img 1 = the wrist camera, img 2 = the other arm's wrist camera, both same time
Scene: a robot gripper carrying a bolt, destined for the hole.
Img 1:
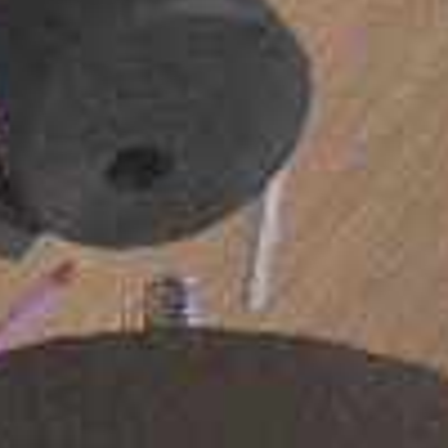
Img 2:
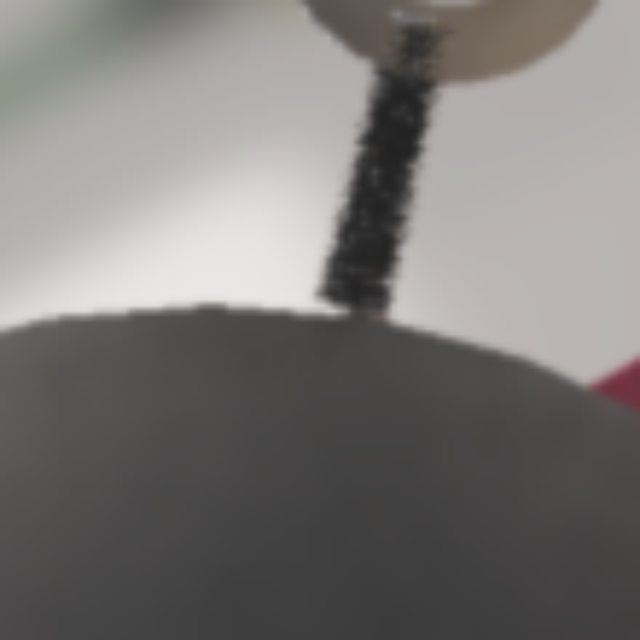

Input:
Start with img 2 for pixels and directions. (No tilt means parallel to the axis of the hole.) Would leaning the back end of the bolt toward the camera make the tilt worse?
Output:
Yes

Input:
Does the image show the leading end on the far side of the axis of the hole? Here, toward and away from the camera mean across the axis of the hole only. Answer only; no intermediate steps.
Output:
Yes

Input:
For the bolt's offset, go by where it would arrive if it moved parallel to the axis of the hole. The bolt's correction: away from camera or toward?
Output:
Toward the camera.
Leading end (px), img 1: (171, 292)
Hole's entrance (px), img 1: (138, 174)
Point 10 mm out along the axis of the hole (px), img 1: (163, 224)
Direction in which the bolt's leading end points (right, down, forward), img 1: [-0.03, -0.79, 0.61]
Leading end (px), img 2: (350, 308)
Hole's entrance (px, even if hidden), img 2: (284, 471)
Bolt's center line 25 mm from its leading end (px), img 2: (414, 47)
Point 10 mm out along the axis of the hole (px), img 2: (284, 360)
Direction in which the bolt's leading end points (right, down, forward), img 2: [-0.23, 0.96, 0.13]
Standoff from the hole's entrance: 15.2 mm
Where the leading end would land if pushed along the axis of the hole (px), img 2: (351, 471)
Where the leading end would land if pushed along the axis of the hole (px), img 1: (134, 214)
